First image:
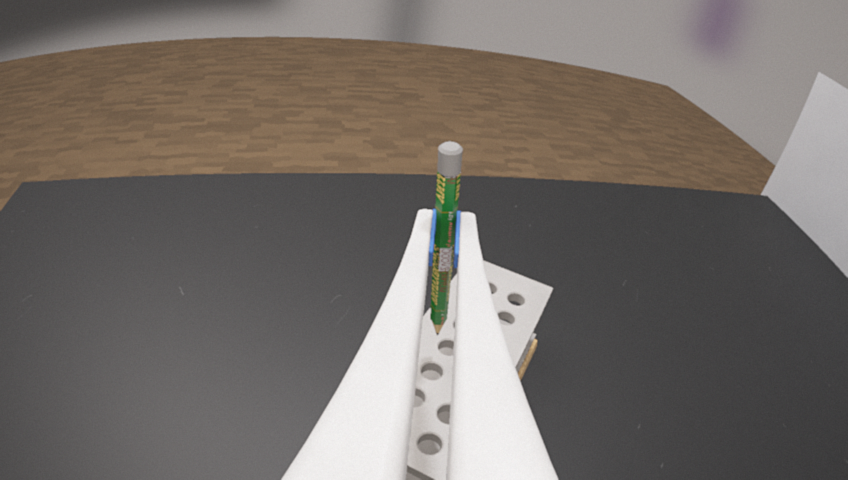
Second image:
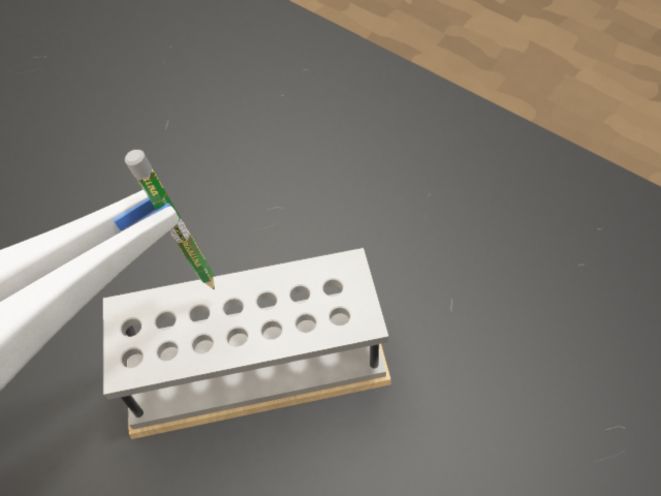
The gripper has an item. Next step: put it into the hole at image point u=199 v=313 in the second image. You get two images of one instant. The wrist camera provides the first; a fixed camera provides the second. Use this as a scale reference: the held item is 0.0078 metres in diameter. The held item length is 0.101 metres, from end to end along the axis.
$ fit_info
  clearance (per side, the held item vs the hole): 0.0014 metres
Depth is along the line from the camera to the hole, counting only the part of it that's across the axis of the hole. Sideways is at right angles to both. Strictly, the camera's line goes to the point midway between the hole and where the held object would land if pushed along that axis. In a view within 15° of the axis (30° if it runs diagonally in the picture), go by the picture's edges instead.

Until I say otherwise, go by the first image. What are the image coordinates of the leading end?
[437, 335]
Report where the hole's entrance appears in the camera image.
[432, 370]
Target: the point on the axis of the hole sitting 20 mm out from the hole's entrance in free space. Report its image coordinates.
[436, 343]
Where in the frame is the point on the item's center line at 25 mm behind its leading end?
[439, 301]
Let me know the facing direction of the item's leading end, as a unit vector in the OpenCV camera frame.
[-0.02, 0.74, 0.67]
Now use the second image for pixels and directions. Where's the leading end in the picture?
[214, 289]
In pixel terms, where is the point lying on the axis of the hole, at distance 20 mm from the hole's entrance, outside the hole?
[191, 293]
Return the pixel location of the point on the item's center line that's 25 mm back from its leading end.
[198, 262]
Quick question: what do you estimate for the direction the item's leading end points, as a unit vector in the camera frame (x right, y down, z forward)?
[0.16, 0.56, 0.81]
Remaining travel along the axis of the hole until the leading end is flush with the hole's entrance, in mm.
13 mm
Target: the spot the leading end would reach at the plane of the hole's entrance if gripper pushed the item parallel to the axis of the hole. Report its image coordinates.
[218, 302]
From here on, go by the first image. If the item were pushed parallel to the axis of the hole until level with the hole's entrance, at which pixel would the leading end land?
[434, 352]
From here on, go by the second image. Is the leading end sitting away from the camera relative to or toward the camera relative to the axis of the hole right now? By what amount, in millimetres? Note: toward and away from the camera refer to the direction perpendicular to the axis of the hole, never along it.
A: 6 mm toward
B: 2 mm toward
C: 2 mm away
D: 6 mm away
C
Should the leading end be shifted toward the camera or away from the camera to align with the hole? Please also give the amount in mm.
2 mm toward
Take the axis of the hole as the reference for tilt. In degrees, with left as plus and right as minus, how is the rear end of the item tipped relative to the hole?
+7°
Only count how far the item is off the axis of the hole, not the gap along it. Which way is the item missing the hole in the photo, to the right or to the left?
It's missing it to the right.
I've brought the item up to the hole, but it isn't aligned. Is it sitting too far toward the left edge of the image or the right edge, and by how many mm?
The right edge, 11 mm
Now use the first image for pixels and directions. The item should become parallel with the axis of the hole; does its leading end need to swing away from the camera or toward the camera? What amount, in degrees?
6° toward
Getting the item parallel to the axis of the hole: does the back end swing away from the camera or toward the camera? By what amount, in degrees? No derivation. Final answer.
6° away
